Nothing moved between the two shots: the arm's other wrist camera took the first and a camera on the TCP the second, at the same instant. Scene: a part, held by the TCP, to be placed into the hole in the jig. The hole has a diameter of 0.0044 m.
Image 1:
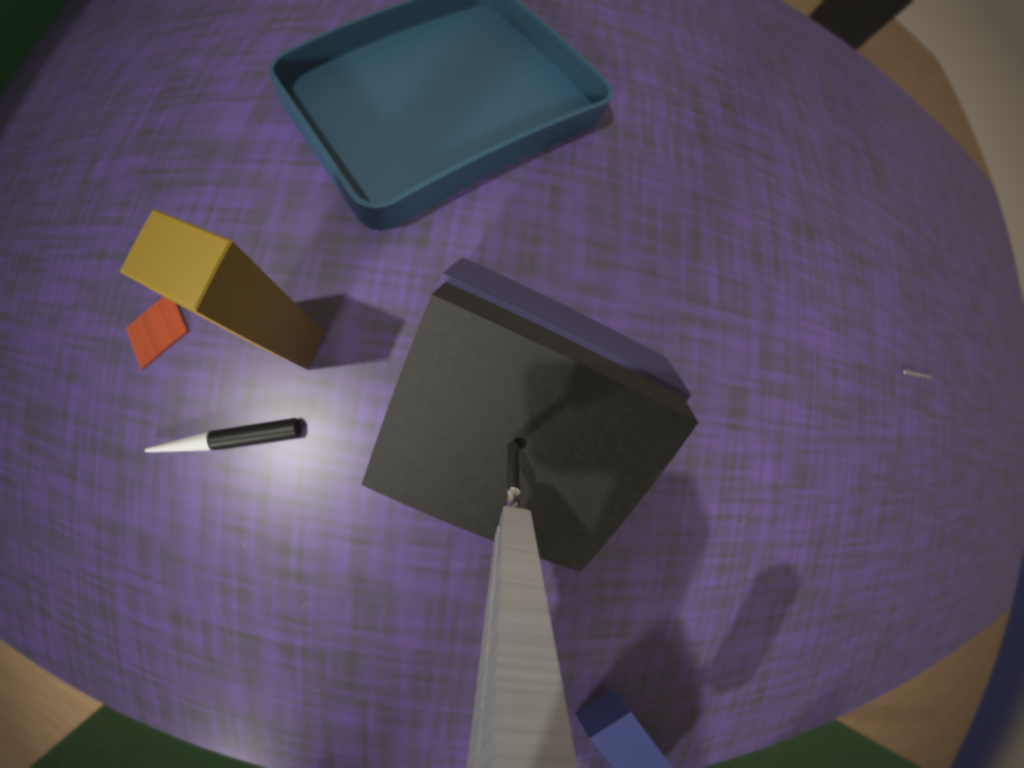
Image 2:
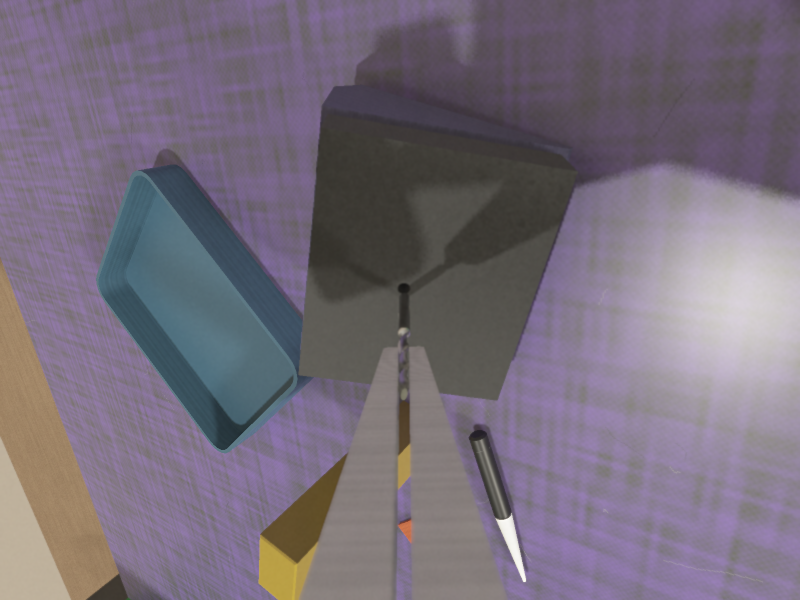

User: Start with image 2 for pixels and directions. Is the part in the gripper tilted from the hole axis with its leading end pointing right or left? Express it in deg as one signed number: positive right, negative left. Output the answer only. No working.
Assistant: 1
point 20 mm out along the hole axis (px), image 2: (404, 320)
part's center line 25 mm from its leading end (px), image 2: (404, 335)
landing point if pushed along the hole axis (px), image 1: (513, 441)
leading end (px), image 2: (404, 297)
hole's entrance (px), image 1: (519, 443)
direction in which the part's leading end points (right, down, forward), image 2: [0.01, -0.45, 0.89]
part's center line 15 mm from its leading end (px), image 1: (513, 473)
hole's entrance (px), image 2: (403, 288)
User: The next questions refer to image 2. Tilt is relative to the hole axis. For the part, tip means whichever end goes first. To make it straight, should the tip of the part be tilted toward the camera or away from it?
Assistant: The tip should be tilted 4° toward the camera.
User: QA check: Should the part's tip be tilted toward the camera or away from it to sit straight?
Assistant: The tip should be tilted 4° toward the camera.
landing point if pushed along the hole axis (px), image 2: (404, 293)
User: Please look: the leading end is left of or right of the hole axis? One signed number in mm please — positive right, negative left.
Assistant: 0.1
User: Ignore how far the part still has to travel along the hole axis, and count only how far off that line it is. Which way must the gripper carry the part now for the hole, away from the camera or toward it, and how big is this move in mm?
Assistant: Toward the camera, 2.0 mm.
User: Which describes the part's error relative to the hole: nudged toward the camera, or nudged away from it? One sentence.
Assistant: It's nudged away from the camera.
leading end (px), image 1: (513, 445)
